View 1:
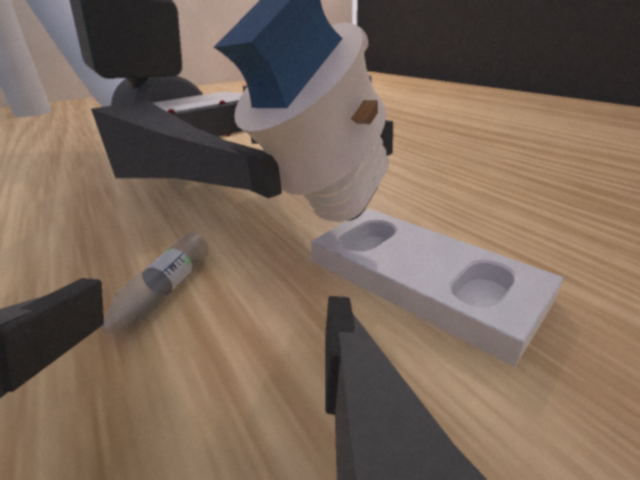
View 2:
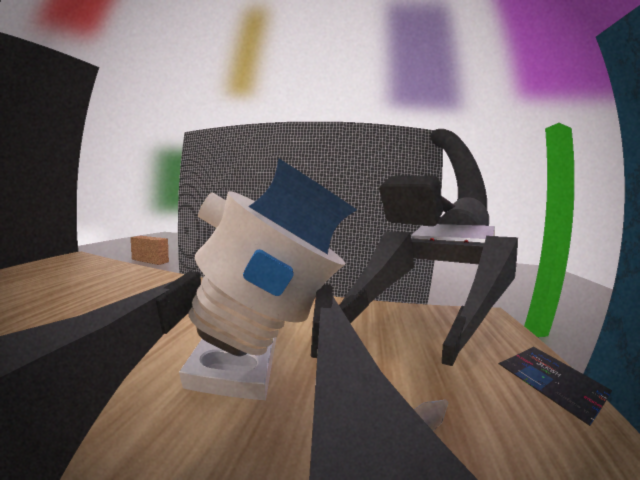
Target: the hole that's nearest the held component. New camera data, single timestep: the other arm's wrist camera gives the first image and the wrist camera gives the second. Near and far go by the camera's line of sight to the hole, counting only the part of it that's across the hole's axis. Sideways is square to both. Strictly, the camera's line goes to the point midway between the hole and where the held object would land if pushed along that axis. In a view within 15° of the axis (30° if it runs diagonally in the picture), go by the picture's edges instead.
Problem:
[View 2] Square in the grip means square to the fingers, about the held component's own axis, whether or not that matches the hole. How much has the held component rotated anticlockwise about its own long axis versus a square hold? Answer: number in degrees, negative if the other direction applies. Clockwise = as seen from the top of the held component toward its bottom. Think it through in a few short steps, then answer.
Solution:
Across its bottom, its midline runs from x=197, y=327 to x=246, y=351
Square in the fingers, that would run from x=199, y=324 to x=245, y=354
So it's rolled about 12° anticlockwise
Final answer: 12
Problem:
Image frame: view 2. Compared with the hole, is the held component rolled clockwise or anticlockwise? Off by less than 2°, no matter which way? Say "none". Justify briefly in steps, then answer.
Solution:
Across its bottom, its midline runs from x=197, y=327 to x=246, y=351
Matched to the hole, that would run from x=198, y=325 to x=245, y=353
So it's rolled about 6° anticlockwise
Final answer: Anticlockwise
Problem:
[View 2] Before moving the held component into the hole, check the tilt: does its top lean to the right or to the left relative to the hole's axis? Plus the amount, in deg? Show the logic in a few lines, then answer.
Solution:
Bottom at x=221, y=340
50 mm back along its center line: x=269, y=257
If it were straight, that would be at x=216, y=239
The difference has a component of 51.0 px to the right
At about 2.26 px/mm, that's 51.0 / 2.26 = 22.6 mm
Its top leans asin(22.6 / 50) = 27° that way, so its bottom points to the left
Final answer: 27° right
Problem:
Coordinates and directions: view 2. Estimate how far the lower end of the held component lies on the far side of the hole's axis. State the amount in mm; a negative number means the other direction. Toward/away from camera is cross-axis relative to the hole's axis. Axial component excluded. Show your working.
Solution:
View 2: bottom at x=221, y=340, hole at x=228, y=360
View 1: bottom at x=357, y=198, hole at x=368, y=234
Let g be the gap along the axis, d the offset away from view 2's camera, and s the offset to the right in view 2
s ≈ -2.4 mm
In view 2 it looks 10.2 mm out along the axis: 0.82 g + 0.57 d + 0.01 s = 10.2
In view 1 it looks -5.7 mm across the axis (right is positive): 0.96 d - 0.29 s = -5.7
Solving: g = 17.1 mm, d = -6.7 mm
Final answer: -6.7
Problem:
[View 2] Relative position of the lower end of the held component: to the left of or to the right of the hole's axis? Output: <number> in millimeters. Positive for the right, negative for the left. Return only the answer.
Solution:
-2.4
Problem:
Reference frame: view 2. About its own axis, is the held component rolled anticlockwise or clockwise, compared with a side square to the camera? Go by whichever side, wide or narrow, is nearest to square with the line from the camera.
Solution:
Anticlockwise
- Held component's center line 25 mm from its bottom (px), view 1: x=339, y=159
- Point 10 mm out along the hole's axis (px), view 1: x=369, y=215
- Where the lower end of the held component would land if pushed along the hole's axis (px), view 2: x=225, y=367
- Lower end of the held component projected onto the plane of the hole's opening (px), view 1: x=357, y=229
